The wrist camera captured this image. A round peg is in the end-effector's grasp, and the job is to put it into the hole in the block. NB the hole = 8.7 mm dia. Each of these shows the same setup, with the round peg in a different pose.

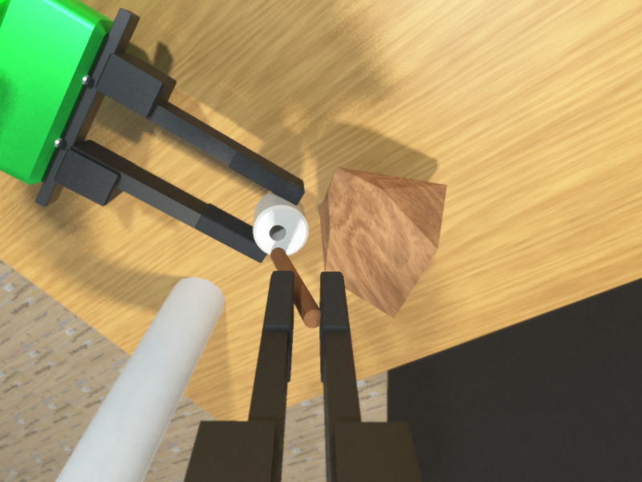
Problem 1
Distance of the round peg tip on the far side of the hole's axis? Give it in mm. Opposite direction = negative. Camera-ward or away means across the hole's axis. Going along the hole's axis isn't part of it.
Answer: +11

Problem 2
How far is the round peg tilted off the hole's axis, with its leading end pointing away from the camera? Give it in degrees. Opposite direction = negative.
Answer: +3

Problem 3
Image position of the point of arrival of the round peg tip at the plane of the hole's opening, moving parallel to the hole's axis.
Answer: [277, 253]

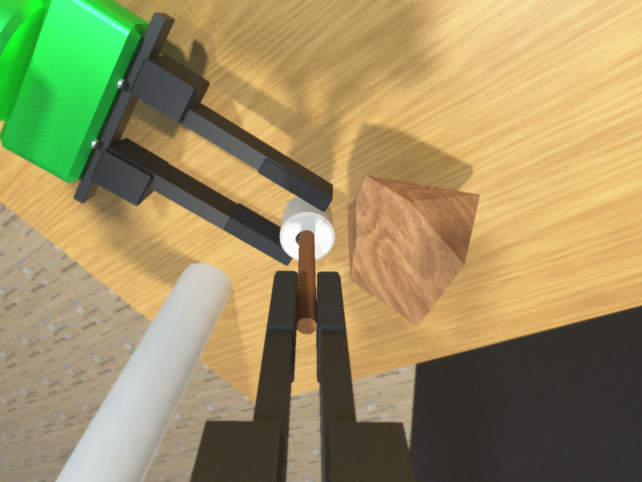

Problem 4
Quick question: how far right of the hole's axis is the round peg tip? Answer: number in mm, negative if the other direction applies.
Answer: +1

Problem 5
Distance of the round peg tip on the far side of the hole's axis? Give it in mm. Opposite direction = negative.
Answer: -2

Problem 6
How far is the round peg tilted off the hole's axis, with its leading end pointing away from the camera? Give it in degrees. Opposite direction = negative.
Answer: -3

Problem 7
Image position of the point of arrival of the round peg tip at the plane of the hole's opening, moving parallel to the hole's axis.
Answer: [306, 236]

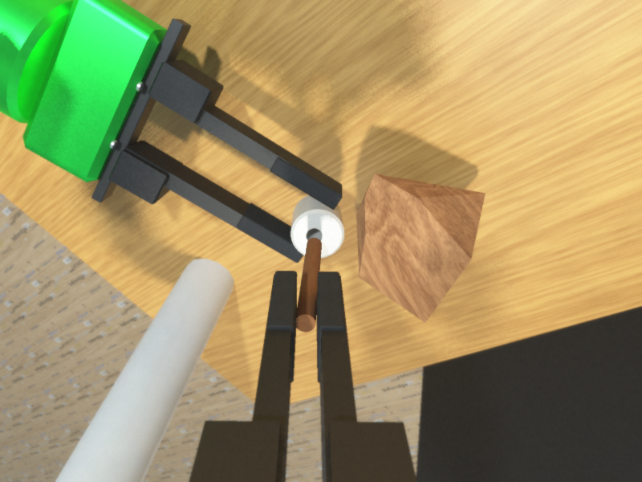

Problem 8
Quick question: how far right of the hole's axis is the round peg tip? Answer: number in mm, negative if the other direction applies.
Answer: 0

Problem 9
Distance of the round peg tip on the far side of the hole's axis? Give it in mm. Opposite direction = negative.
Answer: +1

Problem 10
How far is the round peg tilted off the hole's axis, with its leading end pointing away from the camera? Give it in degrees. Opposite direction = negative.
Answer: 0

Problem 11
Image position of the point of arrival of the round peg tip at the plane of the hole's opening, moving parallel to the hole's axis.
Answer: [314, 238]

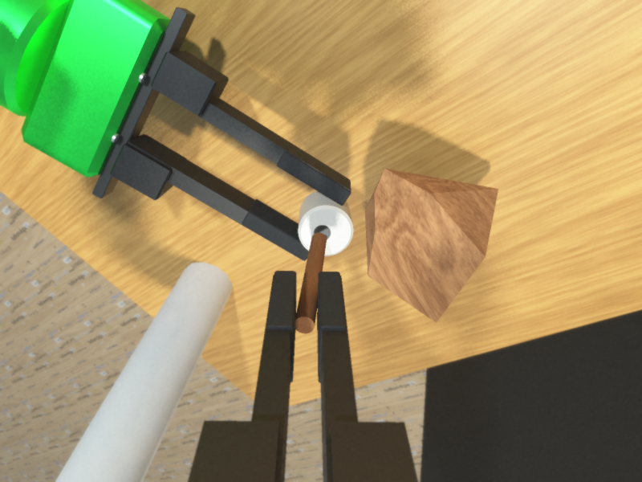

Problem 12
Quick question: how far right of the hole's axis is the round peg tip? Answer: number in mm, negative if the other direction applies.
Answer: -2

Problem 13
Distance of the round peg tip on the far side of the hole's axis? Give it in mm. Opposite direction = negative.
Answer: +3

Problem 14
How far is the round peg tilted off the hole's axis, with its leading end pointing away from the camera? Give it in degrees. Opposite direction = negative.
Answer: -3

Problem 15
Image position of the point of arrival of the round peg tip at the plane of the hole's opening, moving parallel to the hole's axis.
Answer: [319, 238]

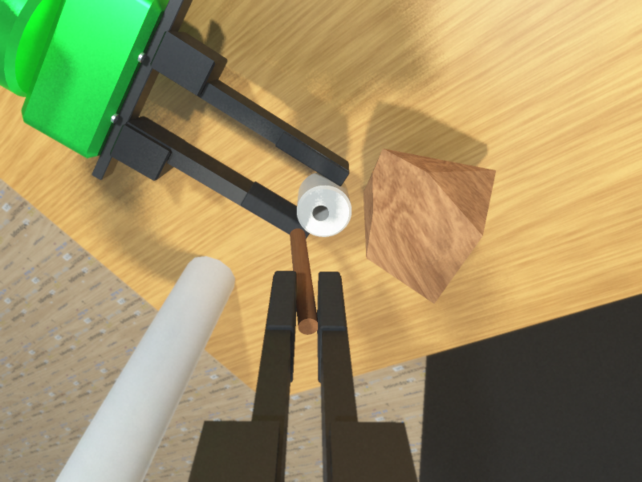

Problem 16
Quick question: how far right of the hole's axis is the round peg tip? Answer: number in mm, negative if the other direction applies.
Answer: -12

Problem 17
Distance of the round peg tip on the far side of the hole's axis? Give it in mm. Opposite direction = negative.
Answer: +10

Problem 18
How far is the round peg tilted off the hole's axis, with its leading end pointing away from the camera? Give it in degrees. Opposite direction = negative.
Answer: -5

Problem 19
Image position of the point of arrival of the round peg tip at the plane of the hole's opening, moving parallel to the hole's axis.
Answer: [297, 230]

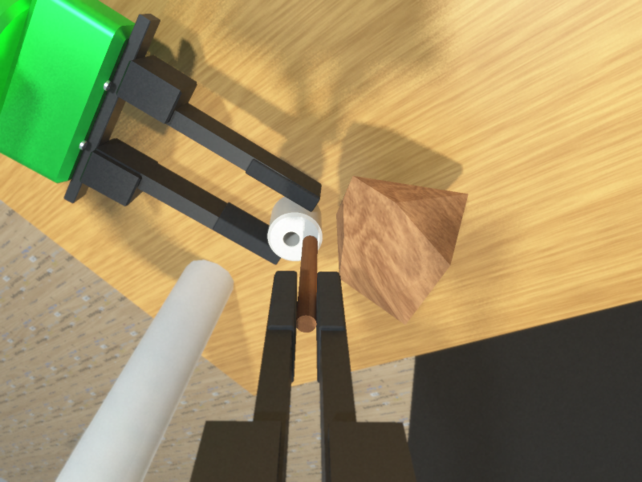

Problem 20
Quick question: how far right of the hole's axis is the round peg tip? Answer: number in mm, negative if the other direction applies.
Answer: +10

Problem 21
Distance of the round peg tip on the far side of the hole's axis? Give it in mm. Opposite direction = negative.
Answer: 0

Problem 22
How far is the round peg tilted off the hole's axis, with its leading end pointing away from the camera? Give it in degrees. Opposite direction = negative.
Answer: +2

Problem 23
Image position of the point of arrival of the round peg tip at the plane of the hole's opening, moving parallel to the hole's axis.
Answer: [310, 240]

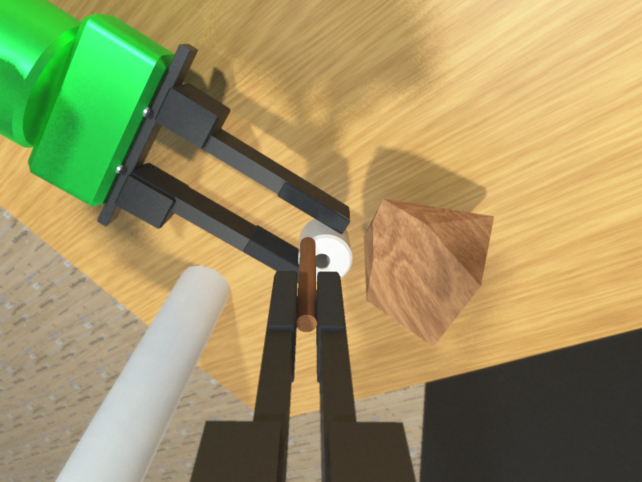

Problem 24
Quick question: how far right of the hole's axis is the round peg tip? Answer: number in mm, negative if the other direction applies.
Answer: -7

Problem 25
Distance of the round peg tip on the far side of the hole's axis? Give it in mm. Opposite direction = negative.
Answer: -10

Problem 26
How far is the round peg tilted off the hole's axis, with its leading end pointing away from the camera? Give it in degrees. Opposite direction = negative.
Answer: 0

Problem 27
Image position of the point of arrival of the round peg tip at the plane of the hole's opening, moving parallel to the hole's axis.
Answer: [307, 243]

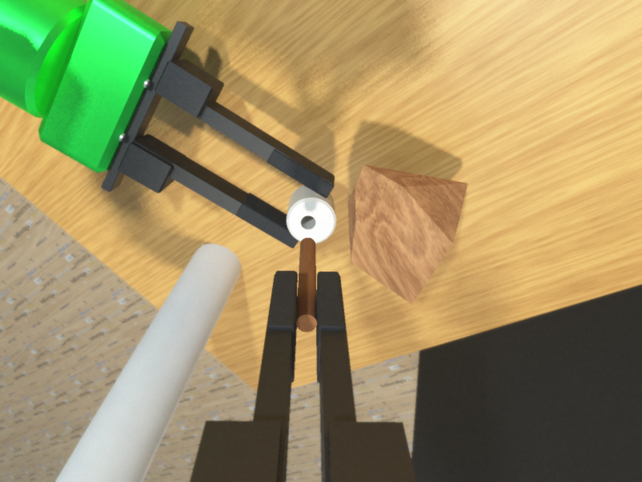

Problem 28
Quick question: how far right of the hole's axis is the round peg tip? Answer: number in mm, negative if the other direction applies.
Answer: 0

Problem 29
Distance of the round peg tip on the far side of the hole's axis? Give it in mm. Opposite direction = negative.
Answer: 0

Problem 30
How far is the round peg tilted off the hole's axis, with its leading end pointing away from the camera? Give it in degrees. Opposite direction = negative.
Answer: 0

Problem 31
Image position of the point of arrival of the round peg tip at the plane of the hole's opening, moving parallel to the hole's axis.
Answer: [308, 222]
